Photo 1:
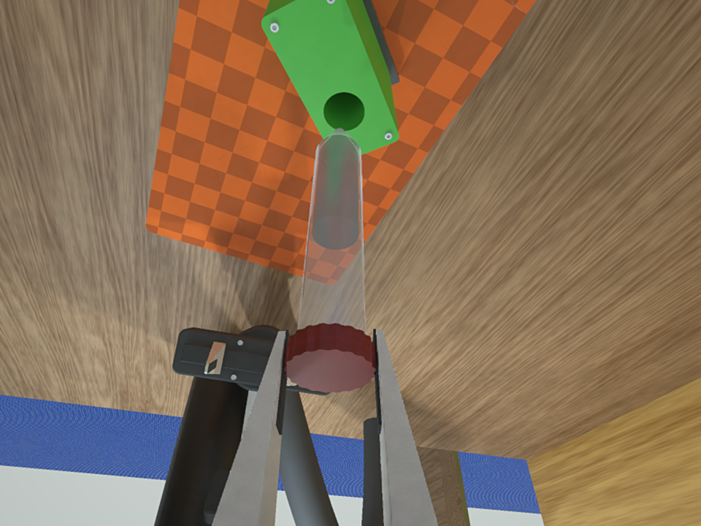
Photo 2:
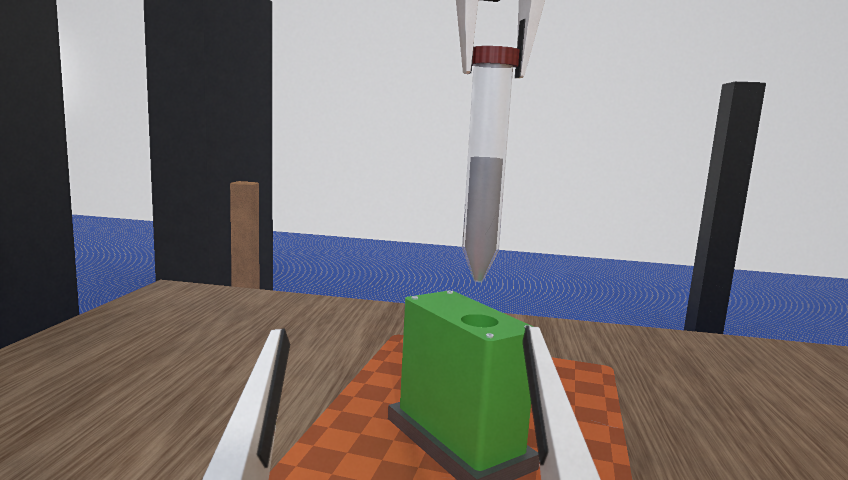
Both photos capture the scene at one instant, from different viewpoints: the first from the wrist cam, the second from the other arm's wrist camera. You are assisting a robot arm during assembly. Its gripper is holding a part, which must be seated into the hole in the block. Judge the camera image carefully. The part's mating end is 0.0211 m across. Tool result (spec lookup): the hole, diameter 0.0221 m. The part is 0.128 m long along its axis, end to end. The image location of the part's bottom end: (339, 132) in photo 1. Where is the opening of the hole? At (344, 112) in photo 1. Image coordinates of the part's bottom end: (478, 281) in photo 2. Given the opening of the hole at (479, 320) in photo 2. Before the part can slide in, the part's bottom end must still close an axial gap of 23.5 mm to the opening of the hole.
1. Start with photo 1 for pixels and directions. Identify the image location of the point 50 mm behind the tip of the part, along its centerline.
(336, 198)
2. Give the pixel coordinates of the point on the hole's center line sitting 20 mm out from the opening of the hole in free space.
(343, 132)
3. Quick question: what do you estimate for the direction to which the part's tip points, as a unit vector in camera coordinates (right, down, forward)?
[0.01, -0.75, 0.67]
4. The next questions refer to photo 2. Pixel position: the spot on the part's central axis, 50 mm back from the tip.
(484, 195)
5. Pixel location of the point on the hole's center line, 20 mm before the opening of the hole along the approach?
(482, 287)
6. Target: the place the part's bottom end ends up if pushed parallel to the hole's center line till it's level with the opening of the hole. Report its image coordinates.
(475, 319)
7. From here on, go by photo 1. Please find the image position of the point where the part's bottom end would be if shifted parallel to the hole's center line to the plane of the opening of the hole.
(340, 109)
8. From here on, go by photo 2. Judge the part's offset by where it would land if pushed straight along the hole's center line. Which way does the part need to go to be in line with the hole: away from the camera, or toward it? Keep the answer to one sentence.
It needs to go toward the camera.
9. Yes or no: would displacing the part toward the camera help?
Yes
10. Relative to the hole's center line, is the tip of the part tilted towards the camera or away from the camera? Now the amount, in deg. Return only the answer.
0°
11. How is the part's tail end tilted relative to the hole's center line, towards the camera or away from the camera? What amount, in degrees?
0°
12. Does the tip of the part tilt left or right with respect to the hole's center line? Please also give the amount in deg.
0°
